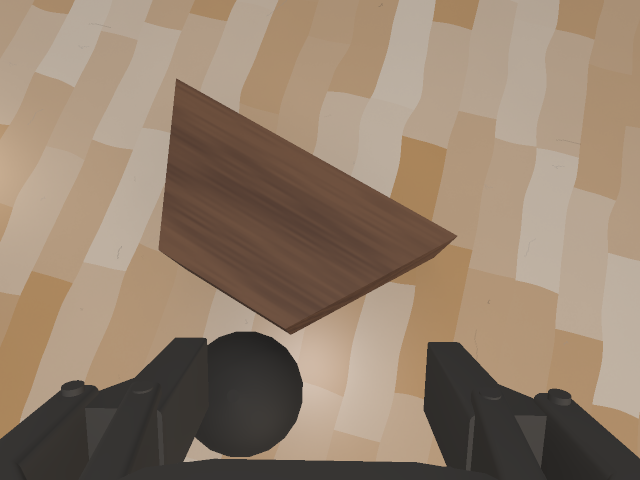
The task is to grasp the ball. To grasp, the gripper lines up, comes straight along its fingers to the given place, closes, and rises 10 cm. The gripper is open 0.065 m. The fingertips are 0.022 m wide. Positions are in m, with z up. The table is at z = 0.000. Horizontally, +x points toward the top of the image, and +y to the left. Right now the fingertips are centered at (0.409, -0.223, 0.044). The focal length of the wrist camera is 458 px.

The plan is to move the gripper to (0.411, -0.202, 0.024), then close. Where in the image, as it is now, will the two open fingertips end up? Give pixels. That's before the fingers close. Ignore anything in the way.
(162, 367) and (352, 370)

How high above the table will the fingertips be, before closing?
0.024 m

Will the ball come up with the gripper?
Yes.

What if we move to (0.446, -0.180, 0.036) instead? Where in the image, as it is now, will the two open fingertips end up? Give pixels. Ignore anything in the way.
(93, 259) and (287, 263)

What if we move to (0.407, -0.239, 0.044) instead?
(262, 381) and (480, 385)
